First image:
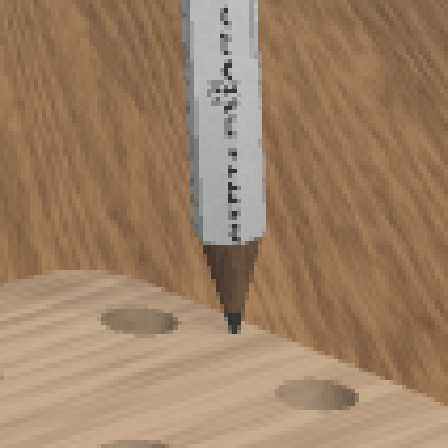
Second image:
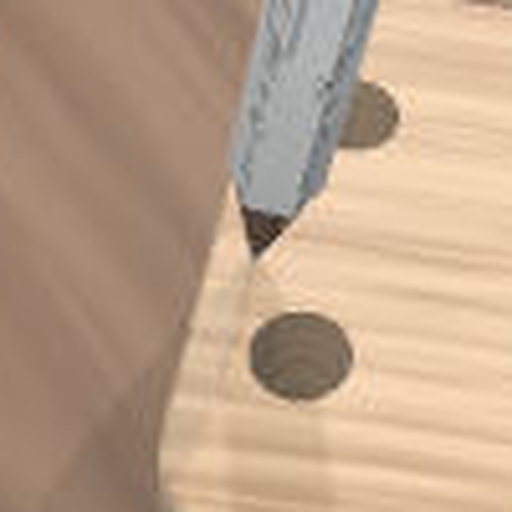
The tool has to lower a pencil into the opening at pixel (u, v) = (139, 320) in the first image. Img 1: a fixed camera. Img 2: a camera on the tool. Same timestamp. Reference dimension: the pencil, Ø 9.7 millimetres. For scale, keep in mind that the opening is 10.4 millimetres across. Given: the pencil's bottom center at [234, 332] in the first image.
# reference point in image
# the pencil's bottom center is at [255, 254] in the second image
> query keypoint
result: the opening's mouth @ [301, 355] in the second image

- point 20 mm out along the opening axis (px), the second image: [307, 236]
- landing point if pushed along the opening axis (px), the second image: [255, 255]

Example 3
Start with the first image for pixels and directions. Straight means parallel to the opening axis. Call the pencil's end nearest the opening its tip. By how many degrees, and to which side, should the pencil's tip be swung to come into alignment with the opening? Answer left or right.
7 degrees, left
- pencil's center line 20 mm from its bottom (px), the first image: [227, 189]
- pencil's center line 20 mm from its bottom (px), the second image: [284, 143]
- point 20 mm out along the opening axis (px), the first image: [148, 175]

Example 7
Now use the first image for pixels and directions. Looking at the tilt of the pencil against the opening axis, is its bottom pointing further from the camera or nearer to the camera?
further

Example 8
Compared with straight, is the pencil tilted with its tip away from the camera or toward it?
It's tilted with its tip away from the camera.
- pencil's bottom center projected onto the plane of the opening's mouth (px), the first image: [234, 334]

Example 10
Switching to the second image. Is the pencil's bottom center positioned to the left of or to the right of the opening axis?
left

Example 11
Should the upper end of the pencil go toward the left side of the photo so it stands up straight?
Yes

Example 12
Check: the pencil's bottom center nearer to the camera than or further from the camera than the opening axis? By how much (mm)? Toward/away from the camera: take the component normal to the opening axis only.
further, 12 mm

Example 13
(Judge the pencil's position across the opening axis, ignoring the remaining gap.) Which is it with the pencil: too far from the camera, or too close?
Too far from the camera, 12 mm.

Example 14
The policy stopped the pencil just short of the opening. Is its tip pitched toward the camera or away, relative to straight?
Its tip is pitched away from the camera.
